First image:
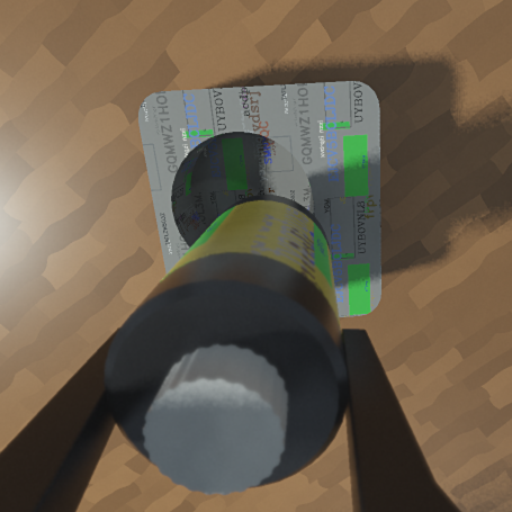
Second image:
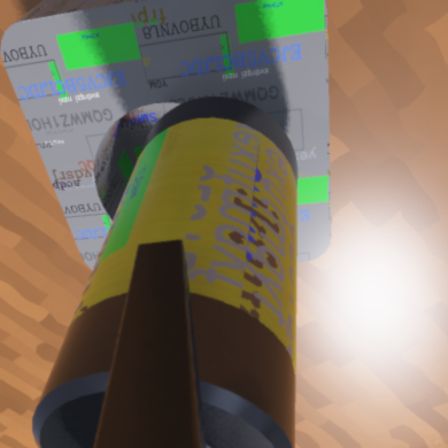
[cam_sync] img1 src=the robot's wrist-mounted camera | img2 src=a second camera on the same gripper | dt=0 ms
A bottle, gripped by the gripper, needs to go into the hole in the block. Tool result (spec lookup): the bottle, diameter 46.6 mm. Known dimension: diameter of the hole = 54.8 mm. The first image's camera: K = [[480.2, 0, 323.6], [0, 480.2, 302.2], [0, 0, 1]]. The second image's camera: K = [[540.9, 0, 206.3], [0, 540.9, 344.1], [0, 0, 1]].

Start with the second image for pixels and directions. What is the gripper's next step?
Swing the bottle's tail end 2° towards the camera, pivoting on its leading end. Shift the bottle 12.0 mm left and 15.4 mm away from the camera. Then slide it straight in.
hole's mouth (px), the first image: (243, 206)
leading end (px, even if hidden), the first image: (269, 255)
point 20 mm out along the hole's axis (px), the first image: (237, 216)
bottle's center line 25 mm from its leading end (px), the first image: (262, 275)
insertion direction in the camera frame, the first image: [-0.06, -0.37, 0.93]
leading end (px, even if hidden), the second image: (219, 172)
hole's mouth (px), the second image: (175, 187)
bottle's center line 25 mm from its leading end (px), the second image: (209, 220)
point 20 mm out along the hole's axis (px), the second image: (164, 219)
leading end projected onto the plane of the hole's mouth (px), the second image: (222, 155)
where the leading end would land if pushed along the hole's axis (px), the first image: (270, 248)
